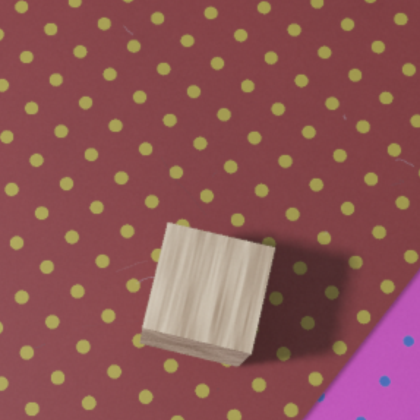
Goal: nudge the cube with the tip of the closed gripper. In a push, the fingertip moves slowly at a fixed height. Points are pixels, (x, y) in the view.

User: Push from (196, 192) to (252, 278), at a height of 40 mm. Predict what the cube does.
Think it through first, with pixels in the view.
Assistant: In the view, it goes mostly down.
The center of mass is at (204, 297). Projected to the push's height, it's at (208, 289).
The push's line passes right of the center of mass.
Pushing down, right of the center of mass, turns it clockwise.
Answer: It slides, and turns clockwise by about 25° (seen from above).
